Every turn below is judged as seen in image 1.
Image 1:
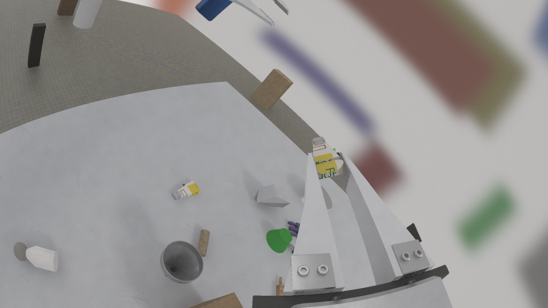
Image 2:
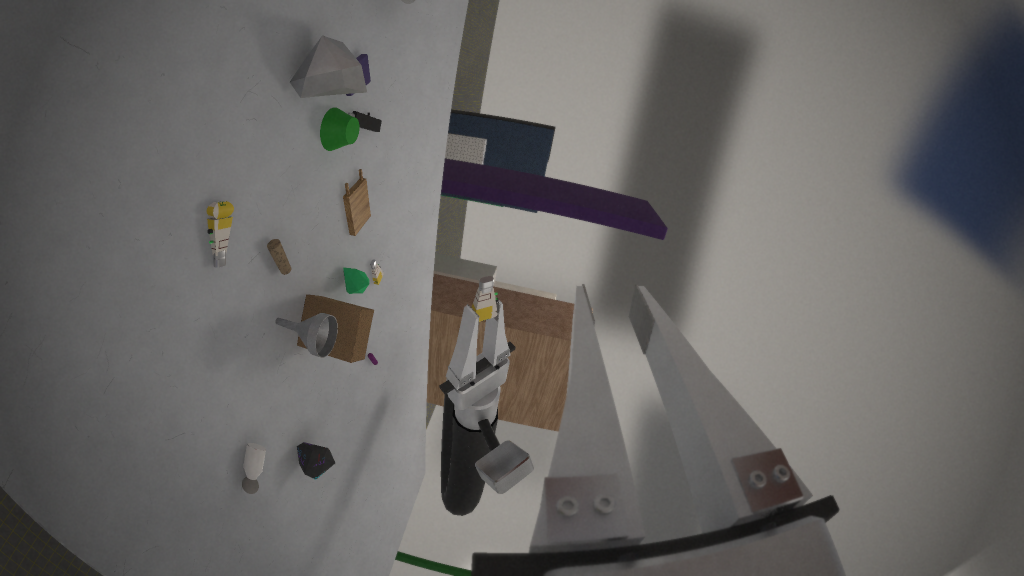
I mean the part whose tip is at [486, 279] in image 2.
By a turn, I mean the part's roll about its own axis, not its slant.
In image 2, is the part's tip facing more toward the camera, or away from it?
toward
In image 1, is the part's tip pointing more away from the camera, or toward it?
away
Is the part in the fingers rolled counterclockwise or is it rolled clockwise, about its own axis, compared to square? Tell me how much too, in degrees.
counterclockwise, 16°
